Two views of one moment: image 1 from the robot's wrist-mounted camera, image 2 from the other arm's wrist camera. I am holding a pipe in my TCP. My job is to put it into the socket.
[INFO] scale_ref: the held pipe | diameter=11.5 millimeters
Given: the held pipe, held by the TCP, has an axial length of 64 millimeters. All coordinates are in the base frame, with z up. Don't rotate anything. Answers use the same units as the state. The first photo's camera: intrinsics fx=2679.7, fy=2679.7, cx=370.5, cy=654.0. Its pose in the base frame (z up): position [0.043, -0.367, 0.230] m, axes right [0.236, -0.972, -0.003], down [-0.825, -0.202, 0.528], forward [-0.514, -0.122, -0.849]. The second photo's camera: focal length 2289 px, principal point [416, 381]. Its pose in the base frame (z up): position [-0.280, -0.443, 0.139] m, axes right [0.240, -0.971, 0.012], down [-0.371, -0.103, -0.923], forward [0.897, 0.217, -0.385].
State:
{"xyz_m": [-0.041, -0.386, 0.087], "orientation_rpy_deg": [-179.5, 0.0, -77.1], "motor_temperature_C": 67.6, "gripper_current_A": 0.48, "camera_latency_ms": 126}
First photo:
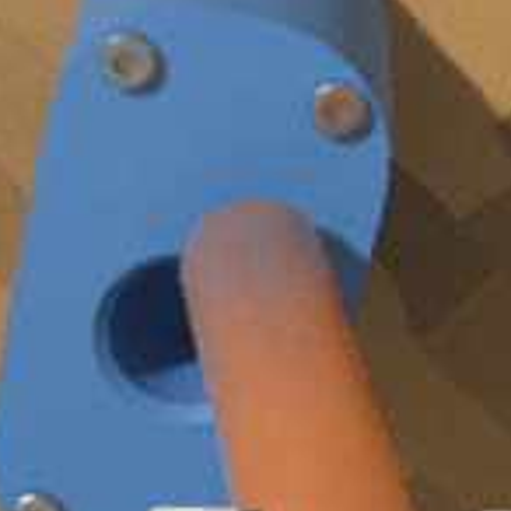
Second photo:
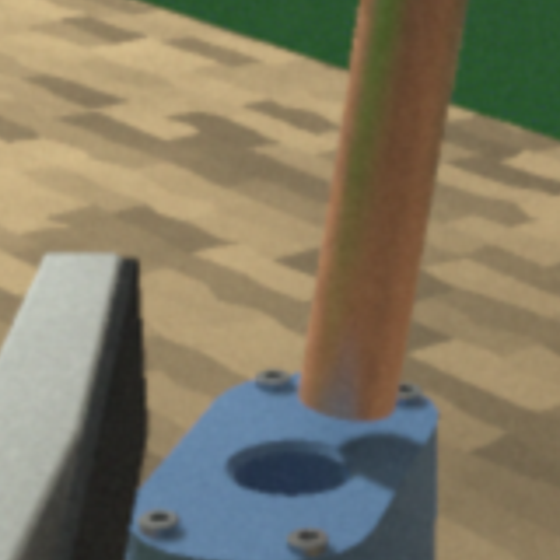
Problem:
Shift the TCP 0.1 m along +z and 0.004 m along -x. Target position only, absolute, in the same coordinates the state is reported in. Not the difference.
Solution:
[-0.045, -0.386, 0.187]
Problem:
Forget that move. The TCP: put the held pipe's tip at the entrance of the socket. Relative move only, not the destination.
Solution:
[-0.010, 0.004, -0.005]
